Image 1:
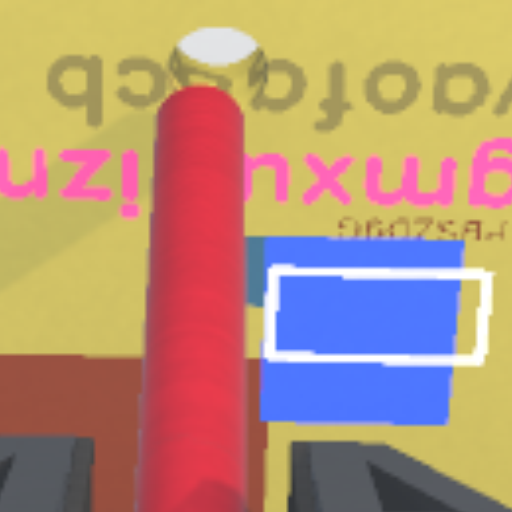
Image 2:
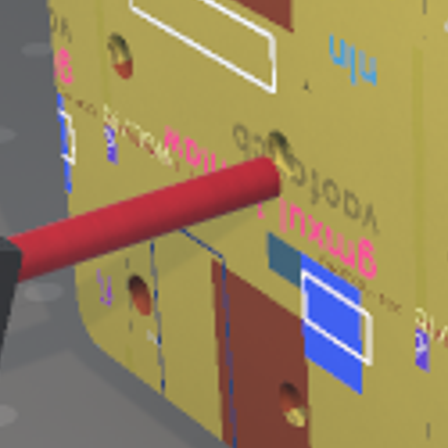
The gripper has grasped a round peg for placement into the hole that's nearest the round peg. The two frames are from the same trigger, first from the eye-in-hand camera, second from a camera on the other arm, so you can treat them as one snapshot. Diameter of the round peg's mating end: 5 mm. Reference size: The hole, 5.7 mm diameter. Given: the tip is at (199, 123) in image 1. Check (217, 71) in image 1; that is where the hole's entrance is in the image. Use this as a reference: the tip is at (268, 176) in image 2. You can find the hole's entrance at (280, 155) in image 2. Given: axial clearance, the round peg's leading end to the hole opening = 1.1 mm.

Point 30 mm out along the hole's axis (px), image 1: (213, 397)
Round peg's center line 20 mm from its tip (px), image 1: (195, 331)
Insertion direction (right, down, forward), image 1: [0.01, -0.55, 0.84]
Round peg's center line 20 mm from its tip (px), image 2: (115, 227)
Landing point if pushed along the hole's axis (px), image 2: (276, 174)
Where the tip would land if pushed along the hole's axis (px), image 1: (200, 113)

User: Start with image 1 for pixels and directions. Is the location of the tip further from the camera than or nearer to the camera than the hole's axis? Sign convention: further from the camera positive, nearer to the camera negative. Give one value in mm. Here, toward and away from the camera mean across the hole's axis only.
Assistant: +2.7

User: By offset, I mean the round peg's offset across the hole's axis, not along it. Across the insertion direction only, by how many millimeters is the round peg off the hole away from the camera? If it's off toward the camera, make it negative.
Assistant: +2.7 mm

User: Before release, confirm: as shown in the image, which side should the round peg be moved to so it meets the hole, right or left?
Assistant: Right
